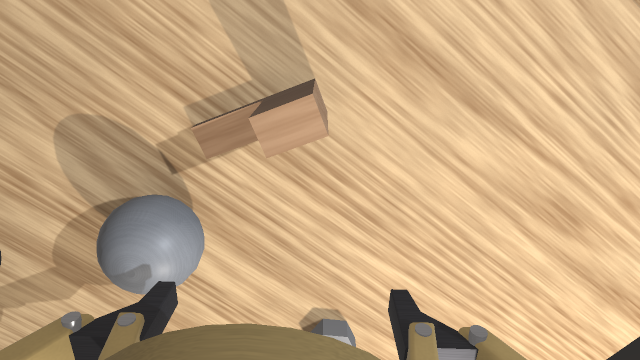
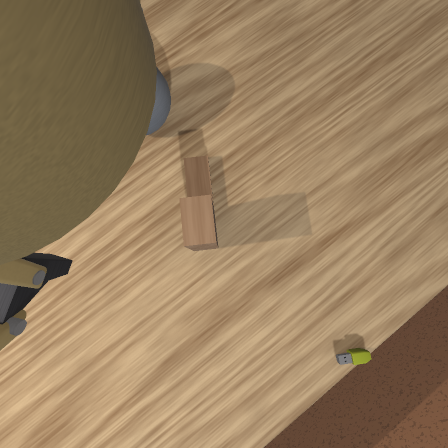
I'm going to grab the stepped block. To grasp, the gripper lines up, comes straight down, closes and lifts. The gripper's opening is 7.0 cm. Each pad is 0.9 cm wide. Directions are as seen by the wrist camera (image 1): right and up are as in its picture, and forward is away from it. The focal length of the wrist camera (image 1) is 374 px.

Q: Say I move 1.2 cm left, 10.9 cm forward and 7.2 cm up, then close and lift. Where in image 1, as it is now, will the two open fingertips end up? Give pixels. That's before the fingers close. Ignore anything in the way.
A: (224, 124) and (337, 128)

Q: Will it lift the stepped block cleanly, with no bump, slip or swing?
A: Yes
